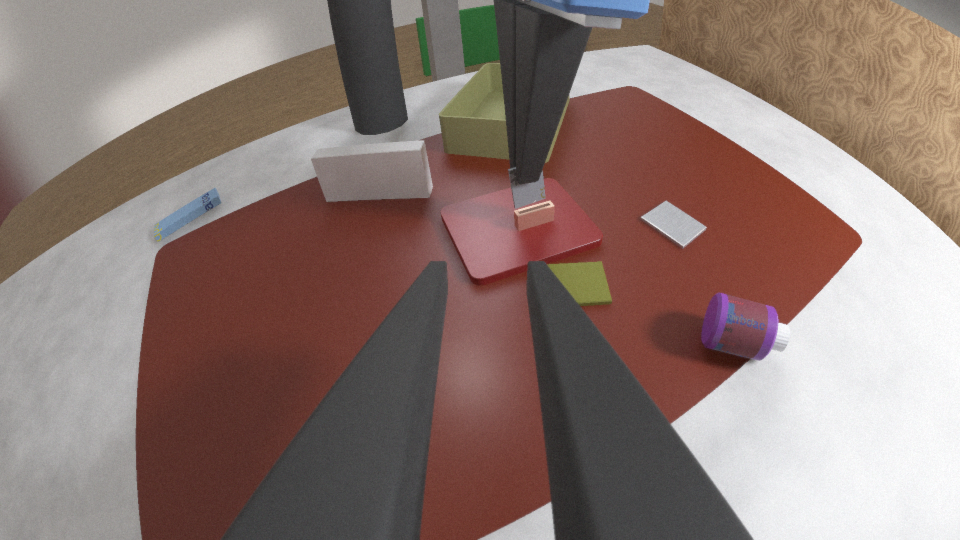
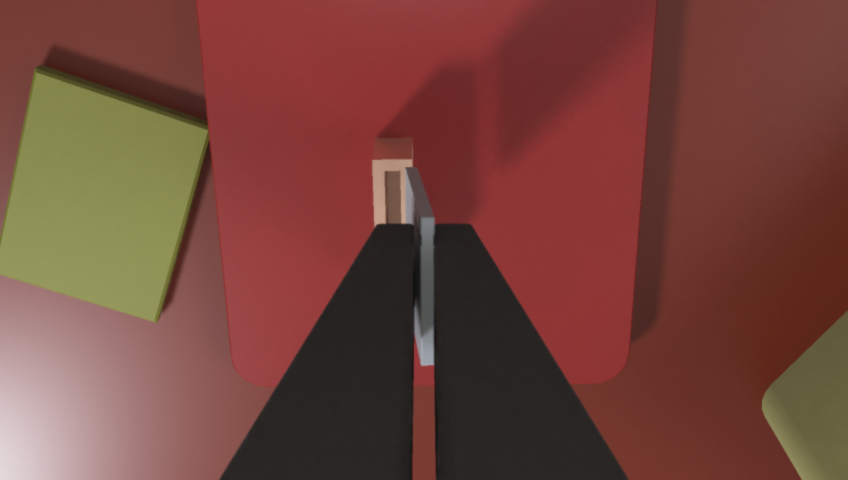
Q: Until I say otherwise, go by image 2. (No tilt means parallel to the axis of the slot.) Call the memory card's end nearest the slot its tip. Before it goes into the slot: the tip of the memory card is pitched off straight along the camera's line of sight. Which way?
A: Away from the lens

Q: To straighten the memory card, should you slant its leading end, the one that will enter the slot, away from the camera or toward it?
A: toward

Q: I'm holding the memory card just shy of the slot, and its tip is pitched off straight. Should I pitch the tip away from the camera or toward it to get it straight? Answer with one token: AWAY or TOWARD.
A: TOWARD

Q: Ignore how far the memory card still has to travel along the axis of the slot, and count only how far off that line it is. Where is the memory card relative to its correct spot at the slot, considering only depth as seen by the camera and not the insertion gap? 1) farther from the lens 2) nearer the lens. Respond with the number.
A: 2

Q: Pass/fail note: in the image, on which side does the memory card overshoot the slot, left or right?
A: Right

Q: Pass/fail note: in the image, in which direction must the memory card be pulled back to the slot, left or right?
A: Left

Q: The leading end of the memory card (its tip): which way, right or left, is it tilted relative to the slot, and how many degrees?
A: Left, 5°

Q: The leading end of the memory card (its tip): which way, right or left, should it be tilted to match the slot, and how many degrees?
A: Right, 5°
